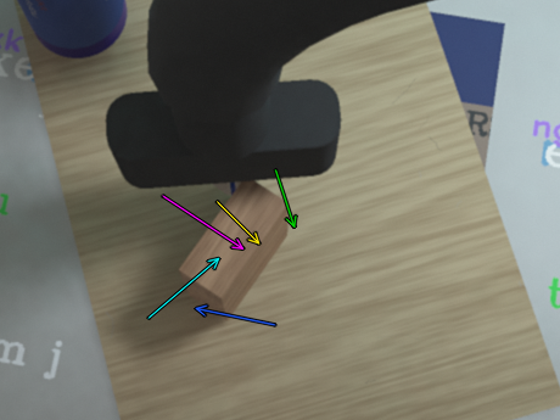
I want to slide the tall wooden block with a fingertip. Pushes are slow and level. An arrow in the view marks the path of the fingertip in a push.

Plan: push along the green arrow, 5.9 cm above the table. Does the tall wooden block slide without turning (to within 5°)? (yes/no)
no
